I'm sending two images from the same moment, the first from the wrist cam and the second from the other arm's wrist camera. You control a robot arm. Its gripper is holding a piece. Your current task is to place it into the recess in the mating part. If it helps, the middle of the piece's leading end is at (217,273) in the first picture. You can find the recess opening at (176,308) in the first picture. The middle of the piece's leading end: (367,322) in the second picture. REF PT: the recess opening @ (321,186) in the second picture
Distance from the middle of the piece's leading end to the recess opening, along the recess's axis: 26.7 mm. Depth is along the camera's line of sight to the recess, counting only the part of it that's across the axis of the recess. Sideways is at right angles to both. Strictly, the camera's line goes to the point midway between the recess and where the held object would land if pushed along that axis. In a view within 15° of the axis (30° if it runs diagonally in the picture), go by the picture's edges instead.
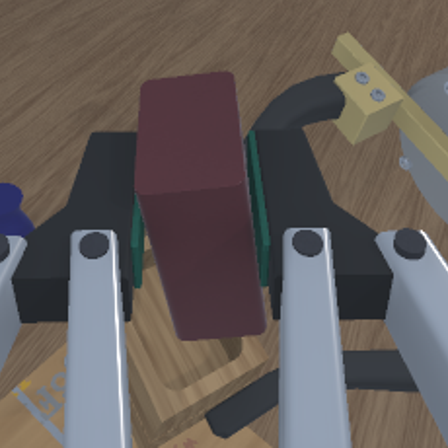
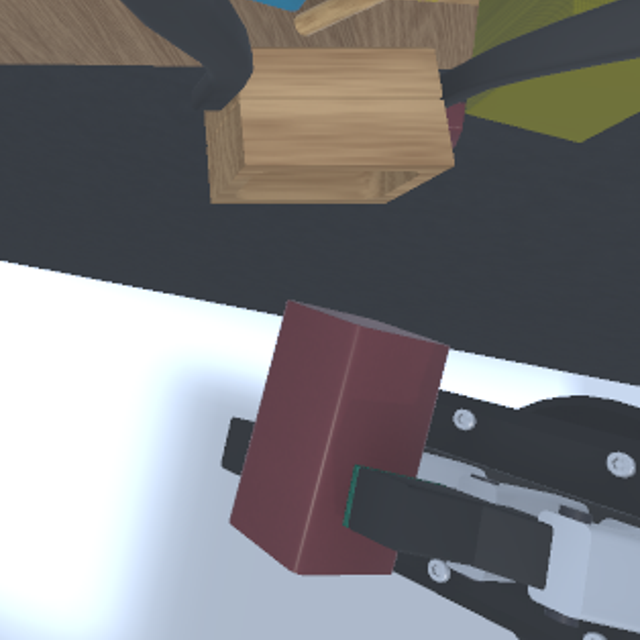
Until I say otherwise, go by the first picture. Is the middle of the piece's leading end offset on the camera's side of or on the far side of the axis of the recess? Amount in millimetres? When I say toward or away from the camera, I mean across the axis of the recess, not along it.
Camera's side, 2.6 mm
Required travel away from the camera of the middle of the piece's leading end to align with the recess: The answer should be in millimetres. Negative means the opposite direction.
2.6
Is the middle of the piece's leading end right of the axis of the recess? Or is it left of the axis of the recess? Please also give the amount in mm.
Right, 4.8 mm
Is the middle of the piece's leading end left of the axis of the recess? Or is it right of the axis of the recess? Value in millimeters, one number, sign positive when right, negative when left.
4.8
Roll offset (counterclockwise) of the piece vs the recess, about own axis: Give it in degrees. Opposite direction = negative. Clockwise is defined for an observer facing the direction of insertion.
-30
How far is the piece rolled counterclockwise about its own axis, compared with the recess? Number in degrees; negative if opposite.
-30
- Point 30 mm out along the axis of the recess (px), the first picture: (206,243)
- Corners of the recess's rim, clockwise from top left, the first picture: (105,267), (182,234), (249,351), (167,398)
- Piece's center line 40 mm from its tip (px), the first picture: (190,139)
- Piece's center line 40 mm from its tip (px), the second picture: (313,531)
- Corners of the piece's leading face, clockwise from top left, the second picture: (282,298), (373,319), (454,347), (360,325)
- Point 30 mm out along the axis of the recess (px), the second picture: (340,340)
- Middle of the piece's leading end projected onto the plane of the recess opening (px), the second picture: (349,185)
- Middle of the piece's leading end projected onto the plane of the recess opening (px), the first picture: (189,329)
